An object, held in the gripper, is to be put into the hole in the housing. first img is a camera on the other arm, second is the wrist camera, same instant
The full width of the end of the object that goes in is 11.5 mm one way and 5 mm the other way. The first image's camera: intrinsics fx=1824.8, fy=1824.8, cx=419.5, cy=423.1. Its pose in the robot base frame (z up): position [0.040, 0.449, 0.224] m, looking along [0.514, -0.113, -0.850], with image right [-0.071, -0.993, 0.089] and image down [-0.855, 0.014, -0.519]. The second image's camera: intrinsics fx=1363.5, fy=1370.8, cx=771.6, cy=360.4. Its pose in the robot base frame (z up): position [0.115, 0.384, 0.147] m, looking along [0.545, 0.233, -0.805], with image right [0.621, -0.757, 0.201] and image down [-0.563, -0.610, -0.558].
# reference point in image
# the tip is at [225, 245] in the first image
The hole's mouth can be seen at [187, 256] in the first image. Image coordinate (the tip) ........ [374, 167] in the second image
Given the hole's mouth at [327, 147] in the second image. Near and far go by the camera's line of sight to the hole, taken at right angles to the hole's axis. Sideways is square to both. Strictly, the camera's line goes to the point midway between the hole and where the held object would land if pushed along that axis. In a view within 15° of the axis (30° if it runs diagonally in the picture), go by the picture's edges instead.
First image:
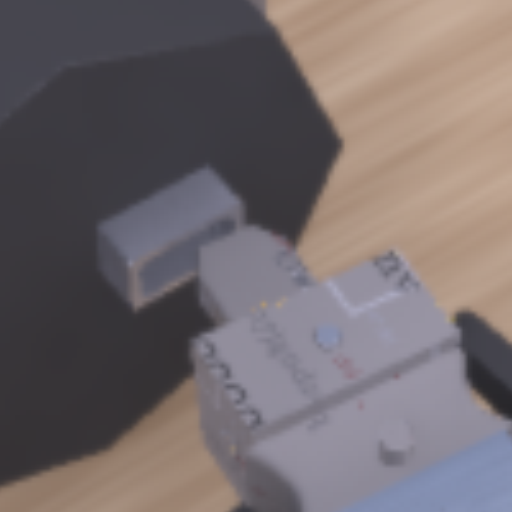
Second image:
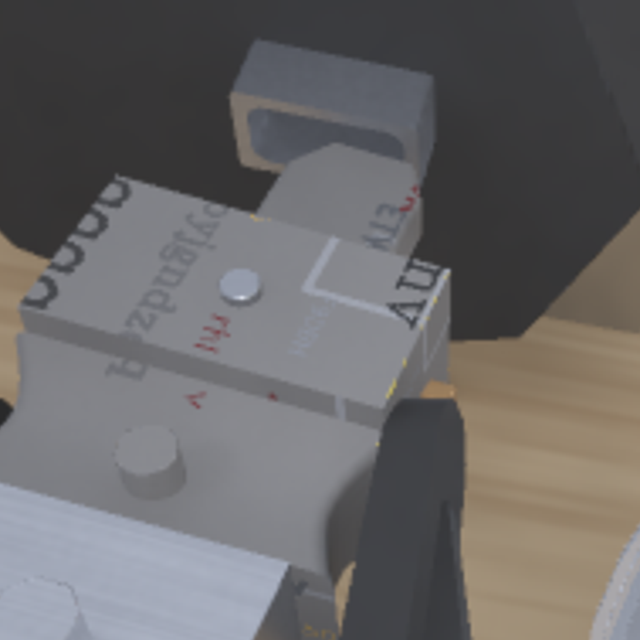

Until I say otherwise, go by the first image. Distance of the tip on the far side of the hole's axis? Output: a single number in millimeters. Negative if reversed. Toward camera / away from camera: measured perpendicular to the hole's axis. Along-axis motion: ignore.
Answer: 1.4
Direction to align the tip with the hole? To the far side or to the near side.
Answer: near side
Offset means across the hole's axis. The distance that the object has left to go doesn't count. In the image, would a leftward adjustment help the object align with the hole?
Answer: Yes
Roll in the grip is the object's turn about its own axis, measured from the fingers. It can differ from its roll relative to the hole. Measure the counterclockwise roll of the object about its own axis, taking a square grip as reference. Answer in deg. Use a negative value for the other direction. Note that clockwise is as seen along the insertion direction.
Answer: -11
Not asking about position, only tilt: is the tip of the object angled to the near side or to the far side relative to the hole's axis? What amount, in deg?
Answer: 6° to the far side
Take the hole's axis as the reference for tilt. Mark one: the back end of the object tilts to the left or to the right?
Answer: left
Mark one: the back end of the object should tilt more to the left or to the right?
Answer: right
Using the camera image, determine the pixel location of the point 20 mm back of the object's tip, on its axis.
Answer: [312, 368]
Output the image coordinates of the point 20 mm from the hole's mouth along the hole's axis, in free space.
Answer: [293, 376]
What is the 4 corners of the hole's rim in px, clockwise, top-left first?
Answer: [138, 265], [234, 212], [234, 247], [140, 300]
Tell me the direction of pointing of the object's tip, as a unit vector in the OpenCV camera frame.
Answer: [-0.52, -0.72, 0.46]
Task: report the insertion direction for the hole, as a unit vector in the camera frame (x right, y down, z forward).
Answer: [-0.63, -0.69, 0.36]
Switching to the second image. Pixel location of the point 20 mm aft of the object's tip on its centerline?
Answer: [274, 339]
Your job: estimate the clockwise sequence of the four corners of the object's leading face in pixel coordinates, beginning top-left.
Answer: [331, 141], [415, 165], [415, 192], [333, 169]
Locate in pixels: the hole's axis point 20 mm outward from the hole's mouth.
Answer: [258, 334]
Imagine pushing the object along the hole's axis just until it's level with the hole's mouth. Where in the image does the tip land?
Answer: [378, 155]
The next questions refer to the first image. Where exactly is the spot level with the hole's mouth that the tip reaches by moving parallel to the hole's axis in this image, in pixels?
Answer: [218, 237]
